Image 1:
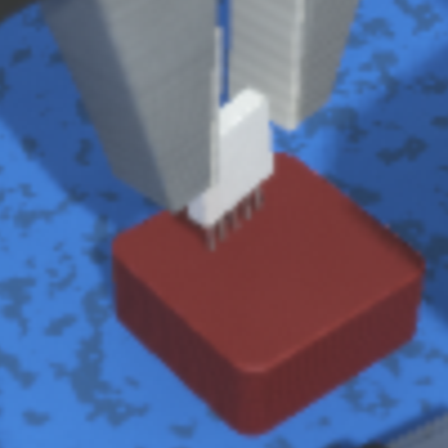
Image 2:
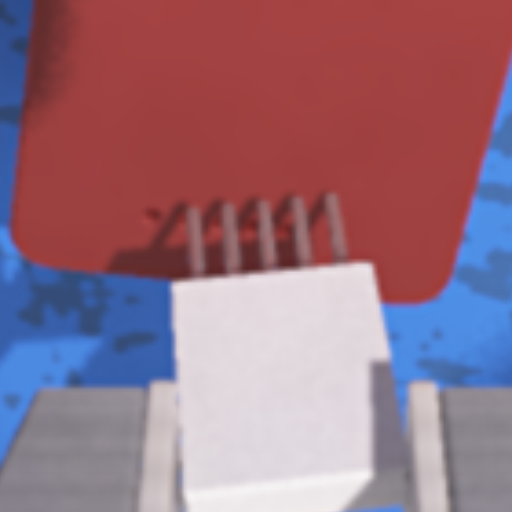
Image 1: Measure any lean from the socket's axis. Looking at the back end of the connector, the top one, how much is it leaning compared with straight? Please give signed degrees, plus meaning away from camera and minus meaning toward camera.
-5°
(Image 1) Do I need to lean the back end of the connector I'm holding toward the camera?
No.
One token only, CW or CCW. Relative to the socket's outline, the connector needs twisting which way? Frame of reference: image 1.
CW
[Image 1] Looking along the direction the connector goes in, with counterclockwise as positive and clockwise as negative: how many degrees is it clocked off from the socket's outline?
9°
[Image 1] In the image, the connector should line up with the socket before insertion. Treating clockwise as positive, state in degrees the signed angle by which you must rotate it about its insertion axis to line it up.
+9°
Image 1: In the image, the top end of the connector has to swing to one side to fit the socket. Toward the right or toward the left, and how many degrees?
Toward the right, 5°
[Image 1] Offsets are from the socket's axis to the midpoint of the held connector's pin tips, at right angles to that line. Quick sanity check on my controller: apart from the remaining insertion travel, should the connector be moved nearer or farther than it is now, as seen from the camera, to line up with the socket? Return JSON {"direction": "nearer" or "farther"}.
{"direction": "farther"}
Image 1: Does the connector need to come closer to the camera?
No.
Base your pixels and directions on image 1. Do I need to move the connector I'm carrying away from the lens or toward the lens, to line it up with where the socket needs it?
I need to move it away from the lens.
